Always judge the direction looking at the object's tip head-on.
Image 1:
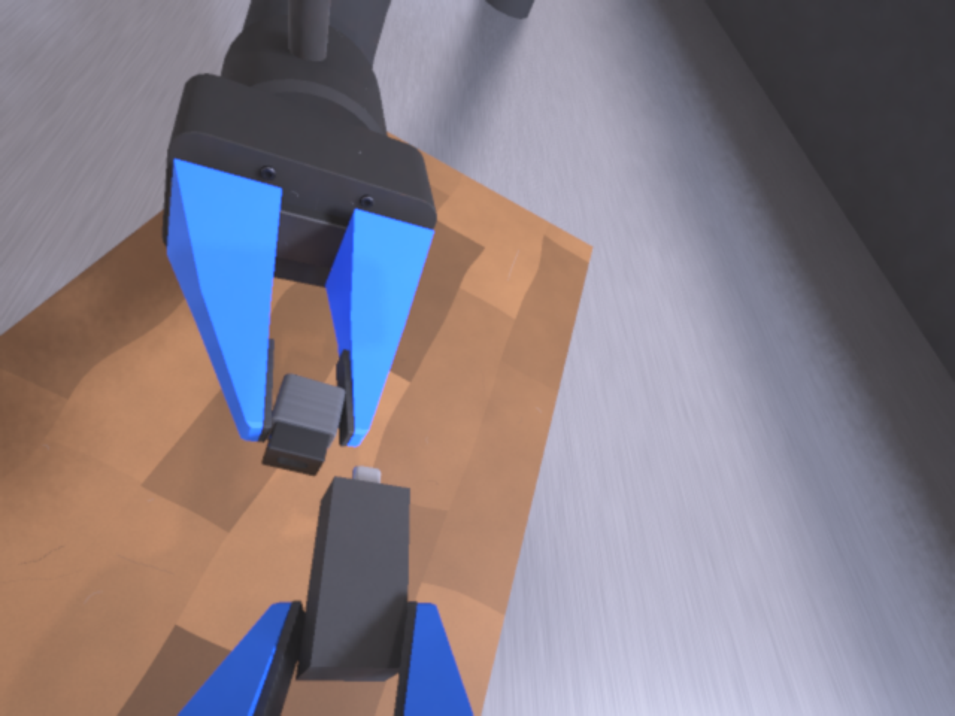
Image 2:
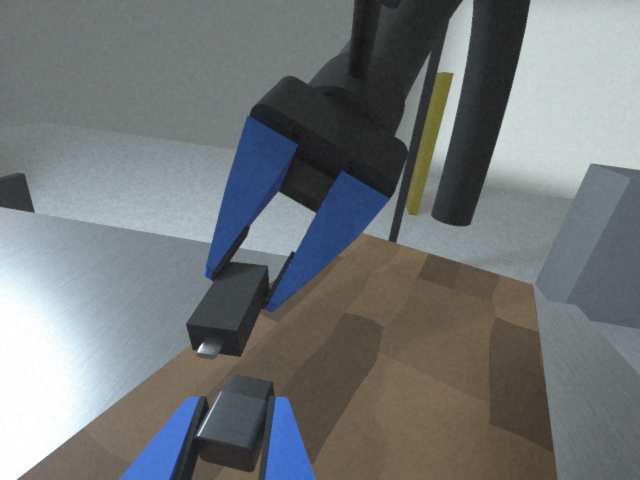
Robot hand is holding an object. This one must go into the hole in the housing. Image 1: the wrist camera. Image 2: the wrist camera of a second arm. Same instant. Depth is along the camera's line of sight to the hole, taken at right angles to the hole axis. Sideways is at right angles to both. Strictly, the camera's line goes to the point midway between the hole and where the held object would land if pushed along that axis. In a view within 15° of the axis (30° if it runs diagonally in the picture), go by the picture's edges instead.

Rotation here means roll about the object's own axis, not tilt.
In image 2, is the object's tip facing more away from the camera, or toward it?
Toward
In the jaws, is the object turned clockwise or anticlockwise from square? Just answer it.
Anticlockwise
